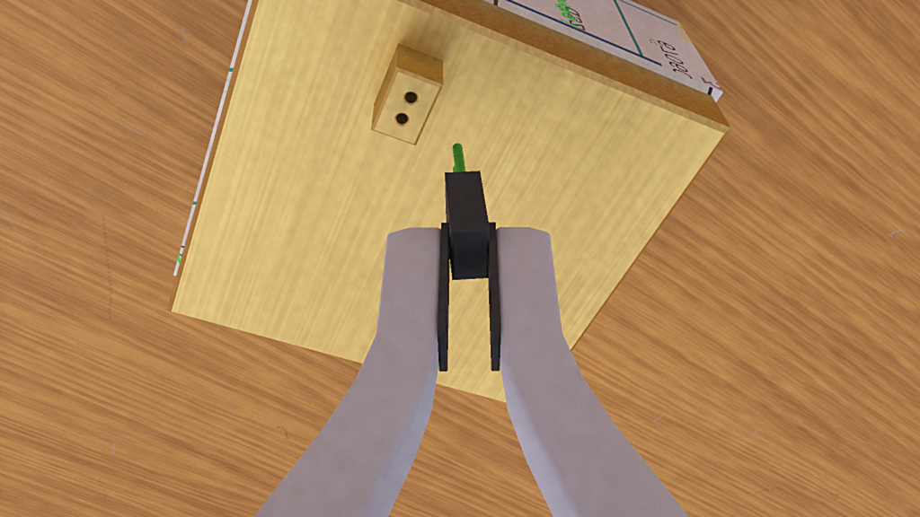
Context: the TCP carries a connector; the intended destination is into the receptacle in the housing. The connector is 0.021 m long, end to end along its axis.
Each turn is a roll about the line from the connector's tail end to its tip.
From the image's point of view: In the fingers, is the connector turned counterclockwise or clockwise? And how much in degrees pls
0°
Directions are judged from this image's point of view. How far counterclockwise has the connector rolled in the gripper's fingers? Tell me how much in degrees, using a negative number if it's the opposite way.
0
